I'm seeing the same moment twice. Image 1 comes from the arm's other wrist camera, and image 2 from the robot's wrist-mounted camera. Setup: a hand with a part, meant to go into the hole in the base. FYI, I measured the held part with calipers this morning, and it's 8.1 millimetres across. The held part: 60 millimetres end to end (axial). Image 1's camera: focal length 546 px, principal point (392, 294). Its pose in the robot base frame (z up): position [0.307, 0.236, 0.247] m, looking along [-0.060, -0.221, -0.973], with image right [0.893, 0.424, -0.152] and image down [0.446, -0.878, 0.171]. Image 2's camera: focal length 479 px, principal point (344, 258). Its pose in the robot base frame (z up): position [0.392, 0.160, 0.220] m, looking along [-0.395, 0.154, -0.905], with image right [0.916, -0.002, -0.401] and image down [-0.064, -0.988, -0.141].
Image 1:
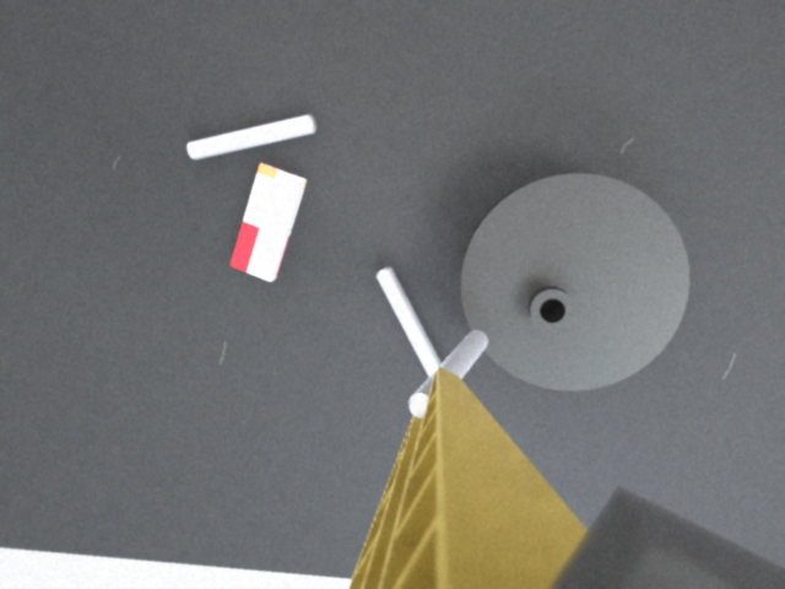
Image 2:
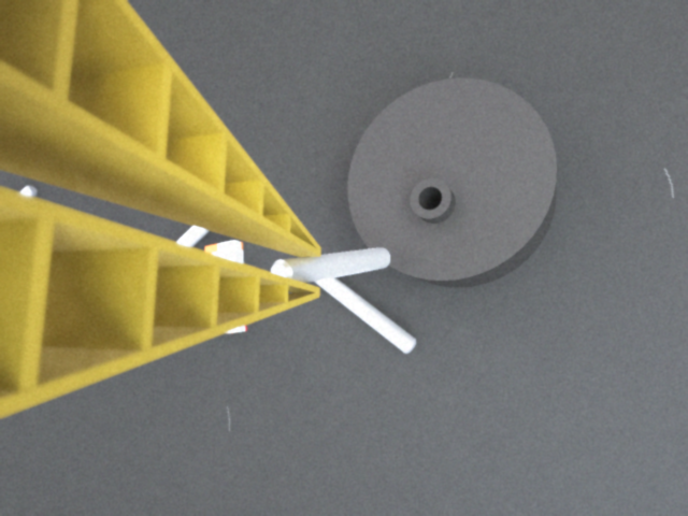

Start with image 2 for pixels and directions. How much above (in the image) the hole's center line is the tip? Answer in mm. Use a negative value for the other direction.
-22.2
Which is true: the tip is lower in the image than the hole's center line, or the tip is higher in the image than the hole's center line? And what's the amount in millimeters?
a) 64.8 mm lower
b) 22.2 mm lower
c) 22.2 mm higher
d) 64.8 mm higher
b
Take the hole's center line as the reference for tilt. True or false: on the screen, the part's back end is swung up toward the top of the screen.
False
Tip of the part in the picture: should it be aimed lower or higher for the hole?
lower
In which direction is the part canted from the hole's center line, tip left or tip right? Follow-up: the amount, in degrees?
12° right
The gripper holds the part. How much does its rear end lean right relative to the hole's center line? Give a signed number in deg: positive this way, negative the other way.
-12
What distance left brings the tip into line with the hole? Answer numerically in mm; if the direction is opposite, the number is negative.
-19.3
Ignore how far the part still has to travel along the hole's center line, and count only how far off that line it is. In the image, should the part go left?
No
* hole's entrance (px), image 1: (552, 310)
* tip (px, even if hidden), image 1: (478, 339)
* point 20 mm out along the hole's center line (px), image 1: (560, 322)
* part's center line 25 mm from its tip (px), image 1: (458, 363)
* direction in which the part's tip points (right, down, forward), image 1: [0.41, -0.25, 0.88]
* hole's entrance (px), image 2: (430, 198)
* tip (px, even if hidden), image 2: (382, 257)
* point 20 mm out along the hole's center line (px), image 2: (416, 183)
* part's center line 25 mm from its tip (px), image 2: (347, 263)
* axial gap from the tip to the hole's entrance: 1.0 mm
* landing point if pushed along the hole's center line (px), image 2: (383, 258)
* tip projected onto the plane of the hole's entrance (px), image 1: (478, 338)
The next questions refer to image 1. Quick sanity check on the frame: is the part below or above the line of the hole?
Below
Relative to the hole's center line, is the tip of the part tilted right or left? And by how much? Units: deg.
16° right
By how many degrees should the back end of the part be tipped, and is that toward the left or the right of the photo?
16°, toward the right.
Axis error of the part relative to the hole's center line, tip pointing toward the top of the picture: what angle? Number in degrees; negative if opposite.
6
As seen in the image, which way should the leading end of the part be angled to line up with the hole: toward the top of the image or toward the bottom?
bottom
